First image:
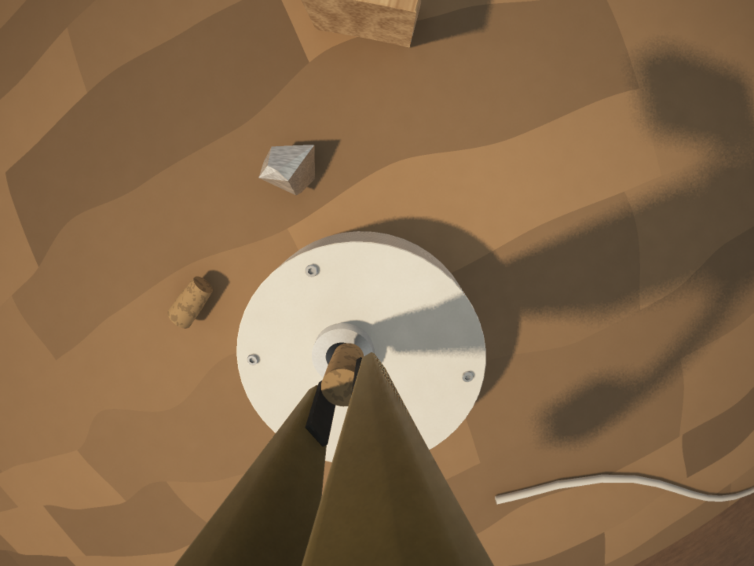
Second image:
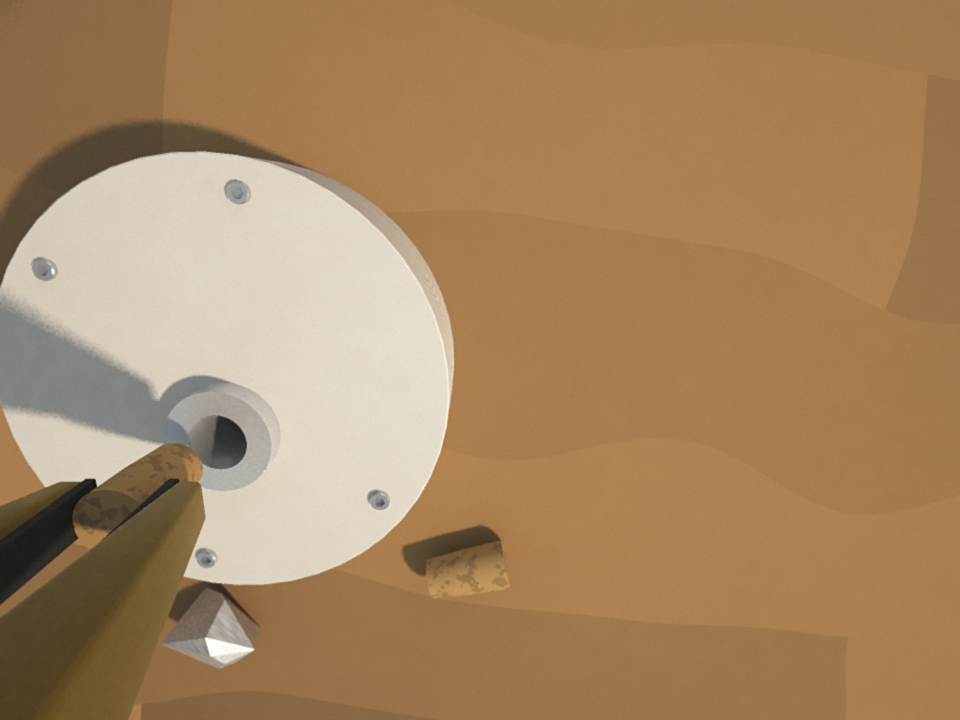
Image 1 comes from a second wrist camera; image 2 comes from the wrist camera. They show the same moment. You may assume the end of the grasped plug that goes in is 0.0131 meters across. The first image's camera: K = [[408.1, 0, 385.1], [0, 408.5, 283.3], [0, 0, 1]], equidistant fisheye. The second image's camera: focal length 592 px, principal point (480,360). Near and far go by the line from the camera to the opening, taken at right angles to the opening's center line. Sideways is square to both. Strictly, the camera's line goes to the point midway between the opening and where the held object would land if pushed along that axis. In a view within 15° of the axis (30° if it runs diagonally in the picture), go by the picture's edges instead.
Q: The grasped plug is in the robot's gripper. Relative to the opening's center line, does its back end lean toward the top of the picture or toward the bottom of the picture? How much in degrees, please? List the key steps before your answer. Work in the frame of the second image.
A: Leading end at (176,466)
20 mm back along its center line: (123,514)
If it were straight, that would be at (123,514)
The difference has a component of 0.0 px toward the top of the picture
At about 5.6 px/mm, that's 0.0 / 5.6 = 0.0 mm
Its back end leans asin(0.0 / 20) = 0° that way
=> 0°

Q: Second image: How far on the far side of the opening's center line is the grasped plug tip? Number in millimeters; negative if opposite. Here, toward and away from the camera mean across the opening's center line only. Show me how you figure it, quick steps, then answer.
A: The second image: leading end at (176,466), opening at (217,442)
The first image: leading end at (348,356), opening at (342,357)
Let g be the gap along the axis, d the offset away from the second image's camera, and s the offset downward in the second image
s ≈ -2.1 mm
In the second image it looks 9.1 mm out along the axis: 0.54 g + 0.84 d + 0.01 s = 9.1
In the first image it looks -0.9 mm out along the axis: 0.44 g - 0.9 d - 0.01 s = -0.9
Solving: g = 8.7 mm, d = 5.3 mm
=> +5.3
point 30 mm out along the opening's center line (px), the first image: (333,396)
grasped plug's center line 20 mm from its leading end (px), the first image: (343,383)
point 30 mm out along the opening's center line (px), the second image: (146,509)
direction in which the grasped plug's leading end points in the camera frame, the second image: [0.00, -0.27, 0.96]
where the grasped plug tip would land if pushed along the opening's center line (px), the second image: (195,450)
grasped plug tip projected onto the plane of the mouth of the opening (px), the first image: (350,347)
